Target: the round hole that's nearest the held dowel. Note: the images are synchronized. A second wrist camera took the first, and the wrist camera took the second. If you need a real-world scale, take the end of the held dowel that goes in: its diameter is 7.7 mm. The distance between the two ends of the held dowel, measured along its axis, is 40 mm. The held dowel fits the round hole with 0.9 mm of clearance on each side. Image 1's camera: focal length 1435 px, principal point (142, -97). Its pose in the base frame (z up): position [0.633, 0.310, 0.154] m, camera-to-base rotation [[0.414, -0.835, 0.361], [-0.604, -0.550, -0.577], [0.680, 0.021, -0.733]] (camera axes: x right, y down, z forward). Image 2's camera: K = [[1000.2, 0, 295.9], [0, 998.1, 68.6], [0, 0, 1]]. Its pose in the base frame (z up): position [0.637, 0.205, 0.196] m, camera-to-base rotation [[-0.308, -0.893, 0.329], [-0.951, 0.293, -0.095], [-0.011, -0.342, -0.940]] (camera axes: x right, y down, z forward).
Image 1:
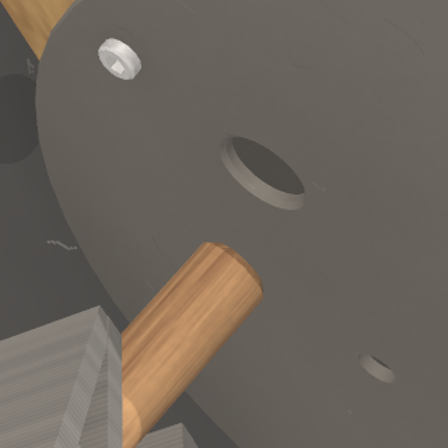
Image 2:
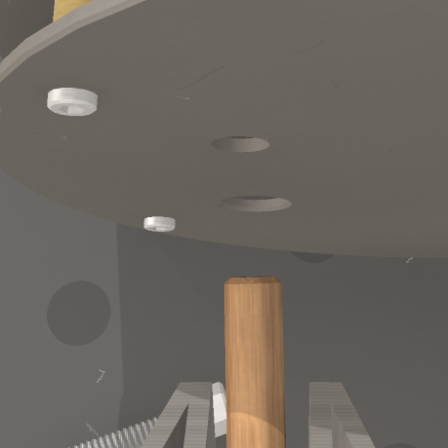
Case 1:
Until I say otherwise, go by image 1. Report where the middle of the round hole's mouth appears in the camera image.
(261, 173)
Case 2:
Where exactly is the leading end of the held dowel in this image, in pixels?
(238, 265)
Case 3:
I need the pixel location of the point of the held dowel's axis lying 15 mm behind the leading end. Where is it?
(133, 383)
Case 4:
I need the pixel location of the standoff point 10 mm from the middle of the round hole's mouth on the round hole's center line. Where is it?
(207, 246)
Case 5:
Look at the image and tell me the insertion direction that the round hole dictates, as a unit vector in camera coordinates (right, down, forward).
[0.58, -0.63, 0.52]
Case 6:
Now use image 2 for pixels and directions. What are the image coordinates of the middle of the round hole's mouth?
(254, 204)
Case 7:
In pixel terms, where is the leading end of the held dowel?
(252, 276)
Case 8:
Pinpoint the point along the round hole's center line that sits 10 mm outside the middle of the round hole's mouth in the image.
(253, 274)
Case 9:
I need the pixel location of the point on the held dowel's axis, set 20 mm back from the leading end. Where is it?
(256, 432)
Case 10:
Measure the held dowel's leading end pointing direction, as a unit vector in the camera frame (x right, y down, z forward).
[-0.03, -0.98, 0.19]
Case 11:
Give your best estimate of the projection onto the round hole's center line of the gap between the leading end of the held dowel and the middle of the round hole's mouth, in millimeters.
11.0 mm
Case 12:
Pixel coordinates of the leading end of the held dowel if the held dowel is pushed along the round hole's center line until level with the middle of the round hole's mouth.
(254, 196)
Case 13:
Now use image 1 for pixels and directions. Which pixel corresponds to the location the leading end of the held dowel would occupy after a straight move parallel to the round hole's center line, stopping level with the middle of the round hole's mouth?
(297, 182)
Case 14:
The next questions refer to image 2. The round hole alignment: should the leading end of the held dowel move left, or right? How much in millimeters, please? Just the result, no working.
0.0 mm
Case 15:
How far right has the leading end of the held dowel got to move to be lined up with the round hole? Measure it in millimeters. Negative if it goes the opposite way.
0.0
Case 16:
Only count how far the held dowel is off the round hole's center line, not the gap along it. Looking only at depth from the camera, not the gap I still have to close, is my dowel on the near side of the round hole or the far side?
It's on the near side.
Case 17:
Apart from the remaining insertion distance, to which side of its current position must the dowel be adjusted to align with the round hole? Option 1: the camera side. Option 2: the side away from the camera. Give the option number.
2
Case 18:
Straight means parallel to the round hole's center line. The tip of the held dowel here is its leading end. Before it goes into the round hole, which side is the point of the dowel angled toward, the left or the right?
It's angled toward the left.
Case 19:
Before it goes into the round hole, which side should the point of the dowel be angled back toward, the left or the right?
It should be angled back toward the right.
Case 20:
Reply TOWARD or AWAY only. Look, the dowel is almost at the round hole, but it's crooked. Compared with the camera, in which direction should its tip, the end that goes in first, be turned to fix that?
AWAY
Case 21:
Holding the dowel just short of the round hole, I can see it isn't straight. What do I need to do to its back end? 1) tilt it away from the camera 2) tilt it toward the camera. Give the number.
2
